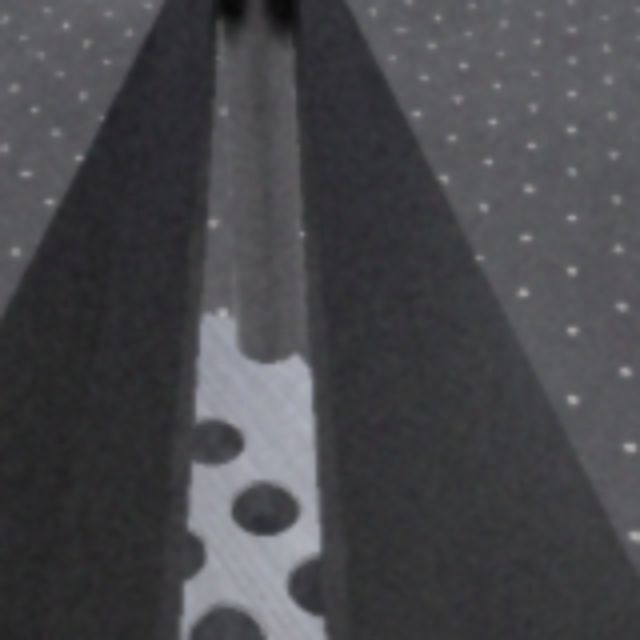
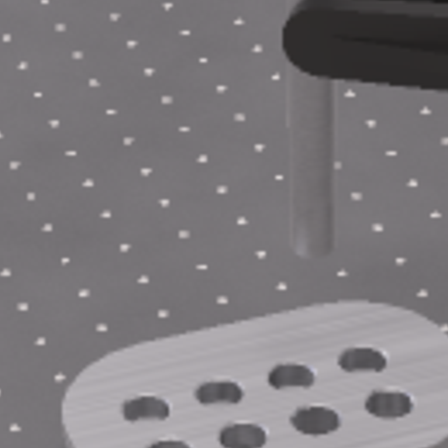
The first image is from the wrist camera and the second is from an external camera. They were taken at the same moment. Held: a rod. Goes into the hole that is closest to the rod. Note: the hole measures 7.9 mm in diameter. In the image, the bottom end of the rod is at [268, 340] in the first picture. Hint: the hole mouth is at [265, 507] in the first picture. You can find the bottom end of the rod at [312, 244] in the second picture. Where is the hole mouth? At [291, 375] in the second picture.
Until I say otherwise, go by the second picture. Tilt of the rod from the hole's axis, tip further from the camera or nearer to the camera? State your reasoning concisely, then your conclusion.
If it were straight, the rod would be seen about 56° from end-on
It's seen about 54° from end-on
Its rear end leans 56 - 54 = 2° nearer to the camera, so its tip points further from the camera
Final answer: further

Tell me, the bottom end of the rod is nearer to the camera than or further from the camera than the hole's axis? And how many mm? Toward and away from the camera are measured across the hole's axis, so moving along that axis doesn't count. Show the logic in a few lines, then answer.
The second picture: tip at [312, 244], hole at [291, 375]
The first picture: tip at [268, 340], hole at [265, 507]
Let g be the gap along the axis, d the offset away from the second picture's camera, and s the offset to the right in the second picture
s ≈ 4.2 mm
In the second picture it looks 21.4 mm out along the axis: 0.8 g + 0.6 d = 21.4
In the first picture it looks 0.5 mm across the axis (right is positive): 0.97 d + 0.23 s = 0.5
Solving: g = 27.1 mm, d = -0.5 mm
Final answer: 0.5 mm nearer

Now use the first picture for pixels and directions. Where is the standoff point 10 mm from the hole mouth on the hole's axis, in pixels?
[265, 438]

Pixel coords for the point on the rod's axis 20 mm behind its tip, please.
[263, 185]

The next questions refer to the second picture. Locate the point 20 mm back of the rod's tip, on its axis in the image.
[312, 143]

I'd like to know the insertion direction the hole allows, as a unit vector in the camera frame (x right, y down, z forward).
[0.02, 0.80, 0.61]

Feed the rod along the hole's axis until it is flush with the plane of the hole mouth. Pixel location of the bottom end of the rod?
[316, 377]

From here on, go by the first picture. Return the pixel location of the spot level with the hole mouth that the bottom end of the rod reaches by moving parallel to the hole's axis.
[269, 535]
